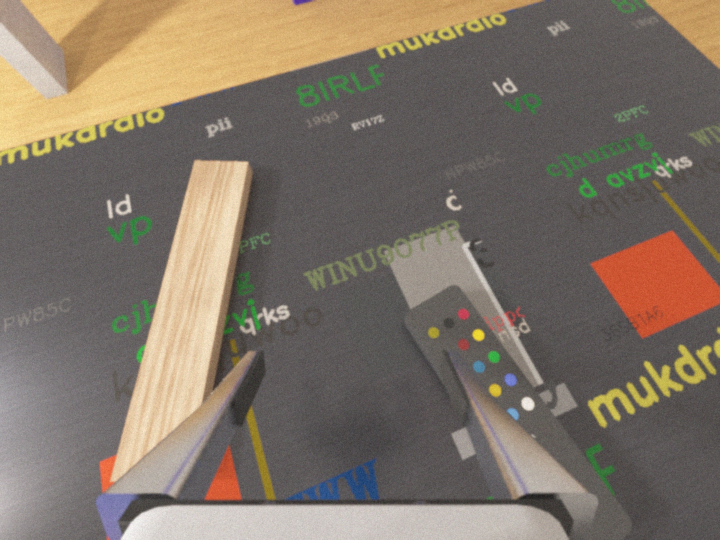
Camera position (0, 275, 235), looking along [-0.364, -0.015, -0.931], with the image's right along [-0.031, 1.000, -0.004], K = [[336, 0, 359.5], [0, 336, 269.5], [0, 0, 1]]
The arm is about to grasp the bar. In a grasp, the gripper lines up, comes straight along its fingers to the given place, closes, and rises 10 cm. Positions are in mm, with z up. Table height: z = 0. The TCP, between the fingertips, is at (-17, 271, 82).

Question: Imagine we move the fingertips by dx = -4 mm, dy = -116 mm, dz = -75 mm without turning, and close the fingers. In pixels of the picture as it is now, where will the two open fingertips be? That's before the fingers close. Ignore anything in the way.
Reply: (121, 361) and (239, 361)

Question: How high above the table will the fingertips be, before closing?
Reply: 7 mm

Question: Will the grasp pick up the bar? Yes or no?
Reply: Yes

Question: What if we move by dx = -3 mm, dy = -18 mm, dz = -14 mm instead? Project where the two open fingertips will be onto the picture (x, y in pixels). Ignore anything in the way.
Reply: (235, 356) and (396, 356)

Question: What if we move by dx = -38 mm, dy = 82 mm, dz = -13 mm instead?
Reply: (439, 293) and (590, 293)
